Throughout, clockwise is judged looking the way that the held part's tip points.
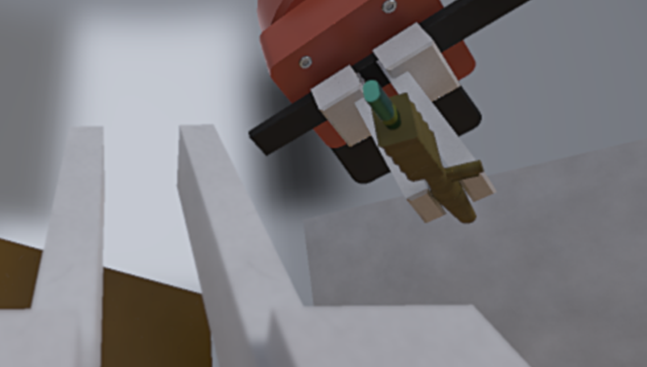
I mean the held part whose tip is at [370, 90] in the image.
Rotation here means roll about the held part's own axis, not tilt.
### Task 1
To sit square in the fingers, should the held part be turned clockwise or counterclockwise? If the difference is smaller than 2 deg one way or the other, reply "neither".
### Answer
clockwise
